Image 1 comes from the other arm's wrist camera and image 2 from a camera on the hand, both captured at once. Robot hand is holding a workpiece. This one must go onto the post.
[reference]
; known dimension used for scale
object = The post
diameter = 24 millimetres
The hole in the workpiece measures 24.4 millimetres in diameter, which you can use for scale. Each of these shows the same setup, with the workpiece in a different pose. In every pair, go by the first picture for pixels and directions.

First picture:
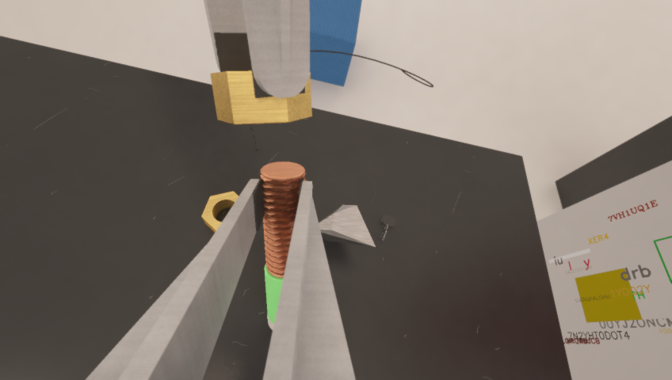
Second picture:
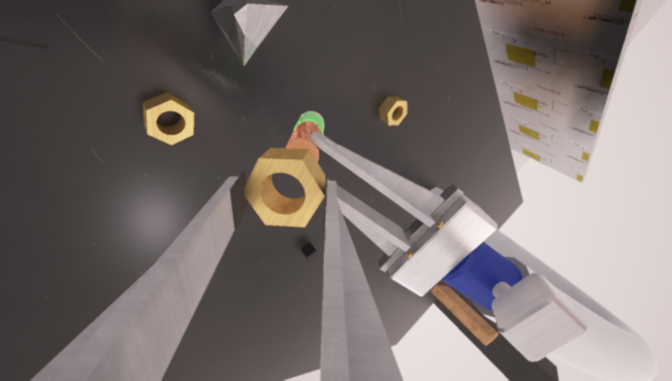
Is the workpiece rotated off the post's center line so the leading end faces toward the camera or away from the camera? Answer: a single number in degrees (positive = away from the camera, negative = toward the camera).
-6

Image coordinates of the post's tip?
[282, 168]

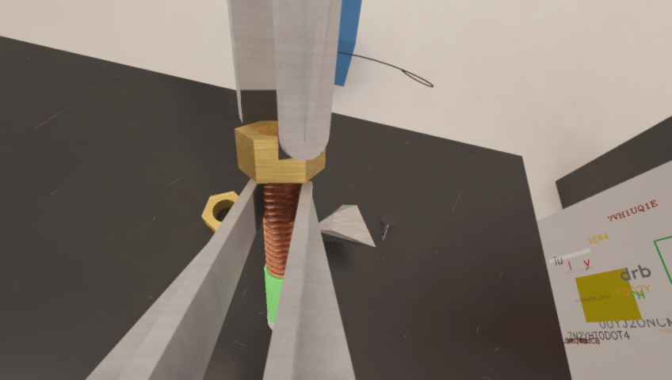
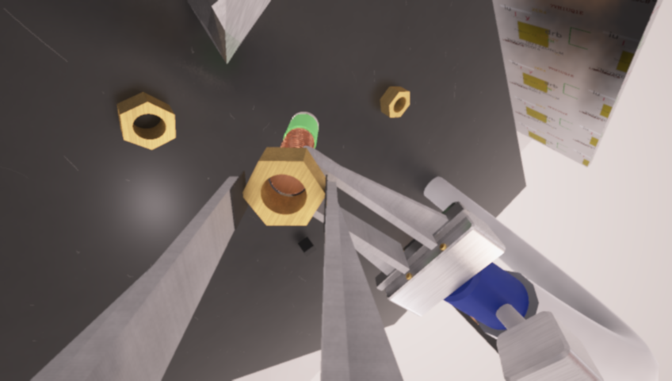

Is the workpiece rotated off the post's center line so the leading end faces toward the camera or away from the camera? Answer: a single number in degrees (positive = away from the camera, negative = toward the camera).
0

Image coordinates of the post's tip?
[282, 168]

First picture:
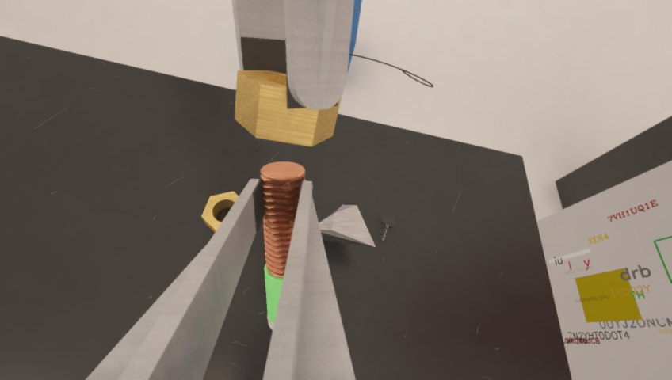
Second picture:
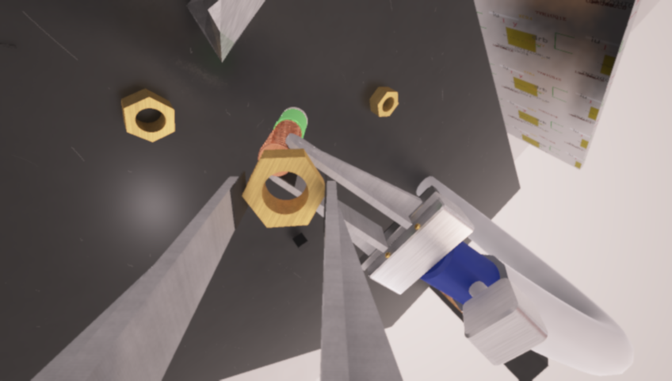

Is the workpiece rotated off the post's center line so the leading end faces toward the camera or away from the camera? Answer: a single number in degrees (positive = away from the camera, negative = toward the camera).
+4

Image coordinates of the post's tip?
[282, 168]
